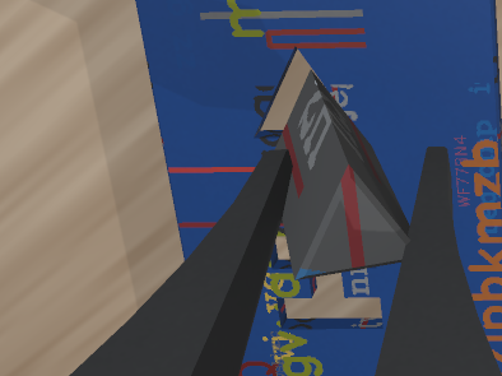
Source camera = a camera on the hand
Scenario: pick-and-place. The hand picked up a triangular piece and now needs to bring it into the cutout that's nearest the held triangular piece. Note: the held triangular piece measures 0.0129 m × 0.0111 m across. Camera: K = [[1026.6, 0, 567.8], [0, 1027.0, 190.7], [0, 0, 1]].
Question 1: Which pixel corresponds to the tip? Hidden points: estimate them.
(317, 123)
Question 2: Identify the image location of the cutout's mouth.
(303, 107)
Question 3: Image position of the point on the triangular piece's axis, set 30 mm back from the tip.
(348, 212)
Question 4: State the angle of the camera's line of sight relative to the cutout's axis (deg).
24.1 degrees
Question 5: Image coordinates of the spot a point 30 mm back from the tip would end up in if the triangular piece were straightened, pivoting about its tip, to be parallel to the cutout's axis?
(244, 221)
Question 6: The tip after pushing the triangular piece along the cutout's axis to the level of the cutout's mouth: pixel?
(329, 107)
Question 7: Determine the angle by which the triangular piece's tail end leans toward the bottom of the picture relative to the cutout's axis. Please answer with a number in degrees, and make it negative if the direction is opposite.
-0.7
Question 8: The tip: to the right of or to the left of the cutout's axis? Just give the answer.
right
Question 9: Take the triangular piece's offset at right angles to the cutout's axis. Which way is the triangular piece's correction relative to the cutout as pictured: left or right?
Left
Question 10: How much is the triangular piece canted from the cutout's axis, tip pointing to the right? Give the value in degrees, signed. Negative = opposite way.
-20.1
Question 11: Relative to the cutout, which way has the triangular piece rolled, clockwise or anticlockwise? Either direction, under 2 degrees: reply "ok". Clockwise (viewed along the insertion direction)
ok
